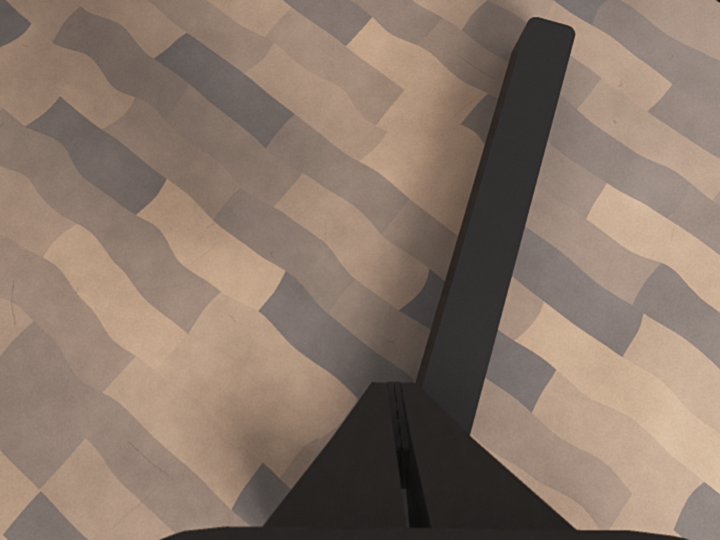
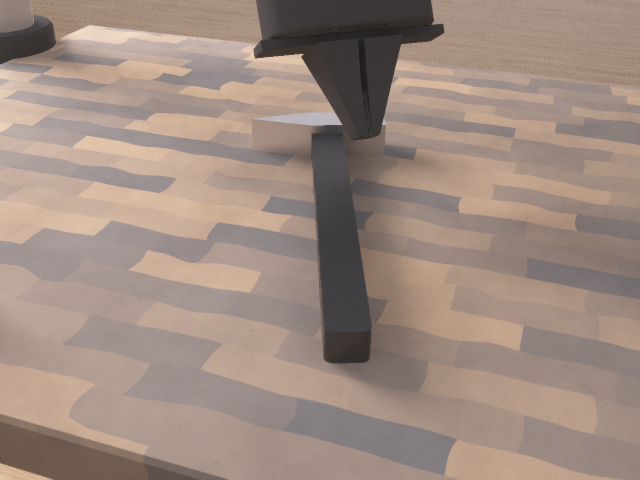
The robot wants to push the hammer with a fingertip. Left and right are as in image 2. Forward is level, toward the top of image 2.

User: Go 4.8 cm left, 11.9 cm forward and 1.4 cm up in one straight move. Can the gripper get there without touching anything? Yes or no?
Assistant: Yes
